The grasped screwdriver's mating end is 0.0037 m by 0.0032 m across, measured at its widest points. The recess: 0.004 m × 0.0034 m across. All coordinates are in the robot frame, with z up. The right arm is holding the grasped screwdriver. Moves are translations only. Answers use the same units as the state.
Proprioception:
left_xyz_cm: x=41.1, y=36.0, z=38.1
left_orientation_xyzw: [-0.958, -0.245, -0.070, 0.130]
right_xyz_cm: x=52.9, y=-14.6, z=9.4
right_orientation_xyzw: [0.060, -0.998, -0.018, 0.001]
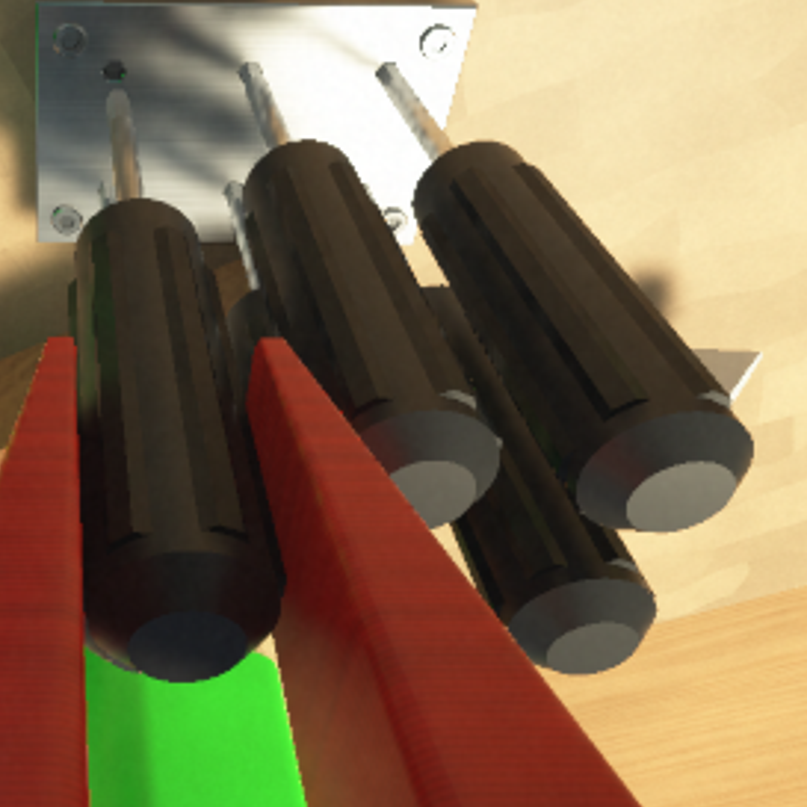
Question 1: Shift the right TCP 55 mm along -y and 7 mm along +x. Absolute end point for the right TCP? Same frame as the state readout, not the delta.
x=53.6, y=-20.1, z=9.4
